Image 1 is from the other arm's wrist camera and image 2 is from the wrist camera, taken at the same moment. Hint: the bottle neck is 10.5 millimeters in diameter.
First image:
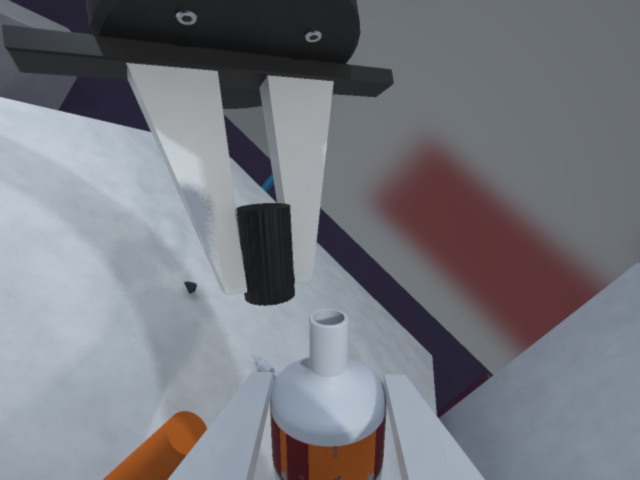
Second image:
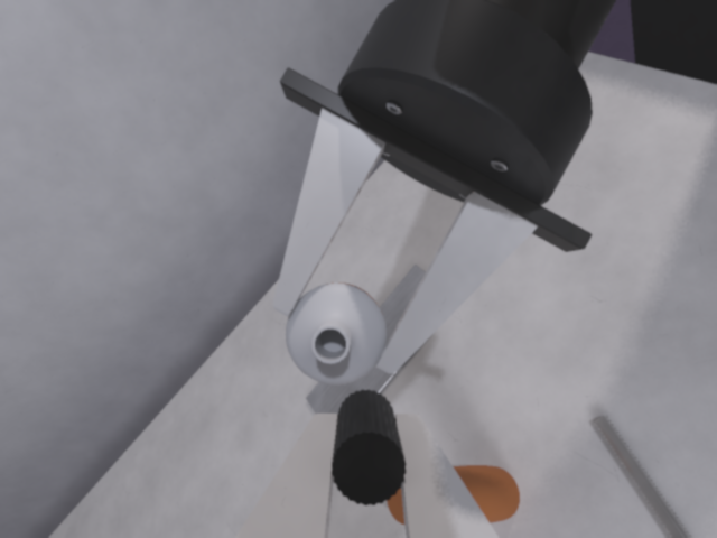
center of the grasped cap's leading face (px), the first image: (270, 295)
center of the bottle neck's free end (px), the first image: (328, 317)
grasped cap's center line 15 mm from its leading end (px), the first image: (266, 247)
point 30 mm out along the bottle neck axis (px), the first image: (329, 208)
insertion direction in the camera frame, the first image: [0.00, 0.96, 0.27]
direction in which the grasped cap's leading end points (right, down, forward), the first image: [0.04, 0.97, 0.23]
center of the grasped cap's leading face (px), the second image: (366, 417)
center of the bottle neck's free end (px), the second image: (330, 344)
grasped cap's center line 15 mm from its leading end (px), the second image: (367, 442)
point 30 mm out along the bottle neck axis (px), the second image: (319, 367)
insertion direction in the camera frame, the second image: [0.01, 0.03, 1.00]
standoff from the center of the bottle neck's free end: 0.6 mm
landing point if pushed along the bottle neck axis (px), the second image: (366, 416)
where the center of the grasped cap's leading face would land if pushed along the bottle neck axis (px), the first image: (270, 297)

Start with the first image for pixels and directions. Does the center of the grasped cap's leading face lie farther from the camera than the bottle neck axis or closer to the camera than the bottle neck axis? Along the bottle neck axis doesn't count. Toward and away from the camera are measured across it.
farther

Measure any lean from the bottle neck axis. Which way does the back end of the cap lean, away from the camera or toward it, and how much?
Away from the camera, 3 degrees.

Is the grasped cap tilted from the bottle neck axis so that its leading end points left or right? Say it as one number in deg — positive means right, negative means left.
2
